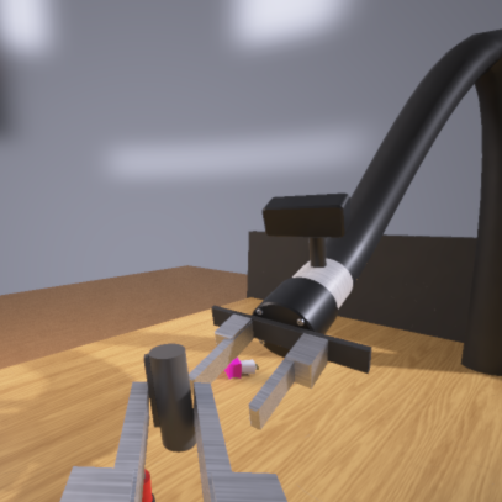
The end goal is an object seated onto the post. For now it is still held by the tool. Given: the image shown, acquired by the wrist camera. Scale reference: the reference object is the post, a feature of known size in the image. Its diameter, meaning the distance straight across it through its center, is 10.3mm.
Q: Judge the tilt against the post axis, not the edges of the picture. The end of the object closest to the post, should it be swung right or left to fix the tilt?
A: It should be swung left.

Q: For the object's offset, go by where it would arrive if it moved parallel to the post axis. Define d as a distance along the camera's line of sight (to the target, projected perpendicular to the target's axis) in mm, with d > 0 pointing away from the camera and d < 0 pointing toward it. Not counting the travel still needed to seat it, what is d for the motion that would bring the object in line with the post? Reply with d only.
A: -6

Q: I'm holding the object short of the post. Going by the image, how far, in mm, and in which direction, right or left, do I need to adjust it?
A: 18 mm, left

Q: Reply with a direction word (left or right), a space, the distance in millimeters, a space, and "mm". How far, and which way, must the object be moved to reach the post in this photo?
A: left 18 mm
